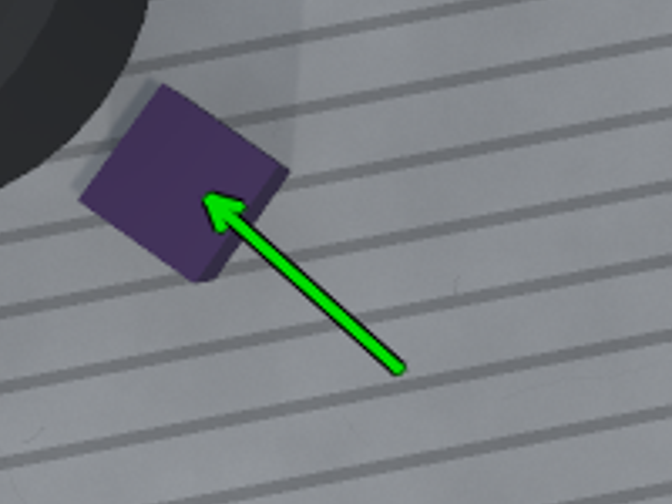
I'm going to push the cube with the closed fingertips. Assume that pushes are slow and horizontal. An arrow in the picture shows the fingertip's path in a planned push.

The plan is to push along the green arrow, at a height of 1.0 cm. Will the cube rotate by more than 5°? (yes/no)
no
